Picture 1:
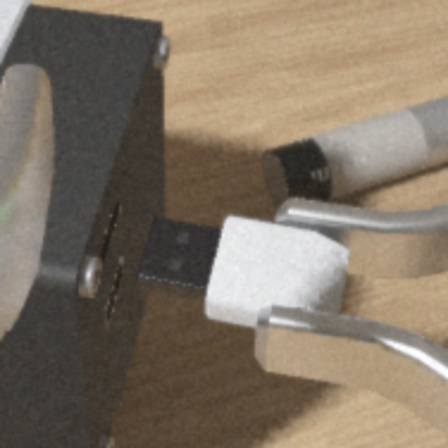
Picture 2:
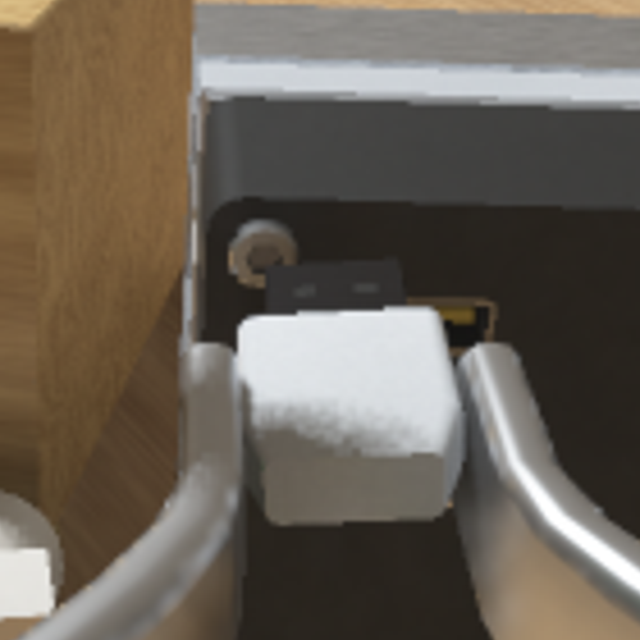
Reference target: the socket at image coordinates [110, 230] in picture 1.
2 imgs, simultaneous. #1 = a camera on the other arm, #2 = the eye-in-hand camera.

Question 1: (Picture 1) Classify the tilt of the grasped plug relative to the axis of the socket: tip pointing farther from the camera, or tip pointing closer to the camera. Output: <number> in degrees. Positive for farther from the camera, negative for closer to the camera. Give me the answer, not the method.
1
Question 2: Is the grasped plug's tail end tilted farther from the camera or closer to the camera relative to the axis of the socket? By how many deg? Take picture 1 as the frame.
closer, 1 deg
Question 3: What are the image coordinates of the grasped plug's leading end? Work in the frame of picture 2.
[333, 283]
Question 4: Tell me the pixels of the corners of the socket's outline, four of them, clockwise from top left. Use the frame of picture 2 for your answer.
[363, 301], [491, 305], [484, 350], [359, 346]
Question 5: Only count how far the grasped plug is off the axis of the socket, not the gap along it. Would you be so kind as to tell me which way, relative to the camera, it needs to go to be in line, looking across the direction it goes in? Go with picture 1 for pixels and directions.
Away from the camera
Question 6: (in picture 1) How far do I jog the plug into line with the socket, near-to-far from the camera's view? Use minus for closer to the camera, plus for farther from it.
+14 mm
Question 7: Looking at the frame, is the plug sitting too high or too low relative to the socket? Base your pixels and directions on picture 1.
Too low
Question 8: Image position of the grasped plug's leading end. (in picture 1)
[146, 252]
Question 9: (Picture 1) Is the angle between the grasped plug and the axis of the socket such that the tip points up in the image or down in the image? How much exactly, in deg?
up, 2 deg
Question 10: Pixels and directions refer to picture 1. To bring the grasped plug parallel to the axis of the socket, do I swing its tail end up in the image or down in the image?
up
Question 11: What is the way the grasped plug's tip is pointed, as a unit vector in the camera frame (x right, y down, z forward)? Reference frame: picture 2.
[0.04, -0.50, 0.87]
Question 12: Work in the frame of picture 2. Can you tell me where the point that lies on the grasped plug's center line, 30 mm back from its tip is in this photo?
[352, 467]
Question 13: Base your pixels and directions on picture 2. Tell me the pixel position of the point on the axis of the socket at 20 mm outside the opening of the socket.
[455, 435]
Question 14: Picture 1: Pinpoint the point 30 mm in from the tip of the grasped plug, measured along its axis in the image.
[325, 286]
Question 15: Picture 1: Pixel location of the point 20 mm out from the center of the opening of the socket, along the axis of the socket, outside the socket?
[220, 248]
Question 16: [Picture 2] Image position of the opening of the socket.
[424, 326]
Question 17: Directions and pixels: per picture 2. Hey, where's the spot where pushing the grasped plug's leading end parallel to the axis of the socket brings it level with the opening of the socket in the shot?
[325, 239]
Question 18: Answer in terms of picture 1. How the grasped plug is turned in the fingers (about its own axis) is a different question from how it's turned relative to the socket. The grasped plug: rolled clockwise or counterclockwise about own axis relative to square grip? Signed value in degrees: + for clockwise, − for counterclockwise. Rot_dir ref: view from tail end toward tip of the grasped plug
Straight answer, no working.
-5
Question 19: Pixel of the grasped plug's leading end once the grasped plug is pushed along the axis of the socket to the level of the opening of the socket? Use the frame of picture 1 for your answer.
[92, 243]
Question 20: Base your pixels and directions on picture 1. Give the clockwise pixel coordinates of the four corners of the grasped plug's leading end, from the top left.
[154, 215], [155, 230], [137, 290], [136, 275]
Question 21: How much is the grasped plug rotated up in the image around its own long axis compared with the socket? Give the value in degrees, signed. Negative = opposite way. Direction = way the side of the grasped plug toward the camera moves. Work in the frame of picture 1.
-6
